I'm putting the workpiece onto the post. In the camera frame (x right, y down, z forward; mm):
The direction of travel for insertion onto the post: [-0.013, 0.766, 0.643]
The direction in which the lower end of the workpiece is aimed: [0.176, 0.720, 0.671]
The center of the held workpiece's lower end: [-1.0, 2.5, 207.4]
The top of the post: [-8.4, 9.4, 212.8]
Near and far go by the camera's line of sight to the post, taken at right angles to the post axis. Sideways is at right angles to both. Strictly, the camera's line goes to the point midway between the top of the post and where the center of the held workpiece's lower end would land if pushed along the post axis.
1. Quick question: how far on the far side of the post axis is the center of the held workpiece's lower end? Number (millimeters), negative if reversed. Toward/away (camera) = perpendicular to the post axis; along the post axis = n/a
0.2

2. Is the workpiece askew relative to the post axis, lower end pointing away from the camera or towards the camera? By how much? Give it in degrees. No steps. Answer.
away, 2.8°

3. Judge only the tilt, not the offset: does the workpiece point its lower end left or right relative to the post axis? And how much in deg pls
right, 10.9°

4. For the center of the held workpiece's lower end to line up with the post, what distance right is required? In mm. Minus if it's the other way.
-7.3
